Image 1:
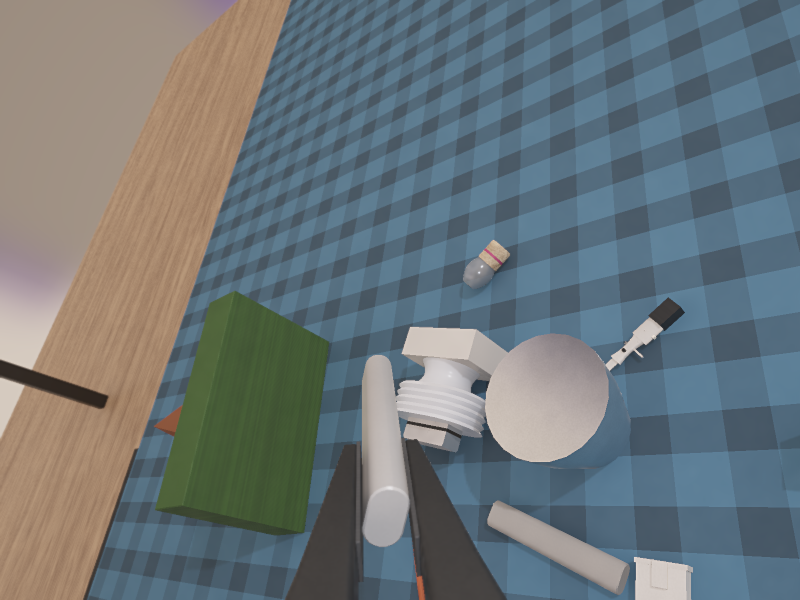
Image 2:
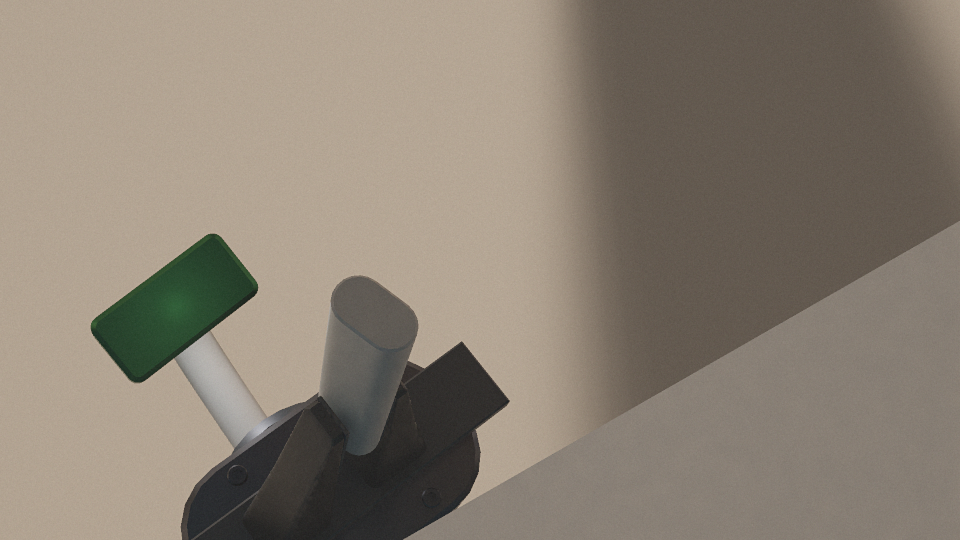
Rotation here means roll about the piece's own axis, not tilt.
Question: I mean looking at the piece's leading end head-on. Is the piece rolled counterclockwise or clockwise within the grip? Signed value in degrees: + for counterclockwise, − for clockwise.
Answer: 15
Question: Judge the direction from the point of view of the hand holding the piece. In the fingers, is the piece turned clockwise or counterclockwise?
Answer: Clockwise
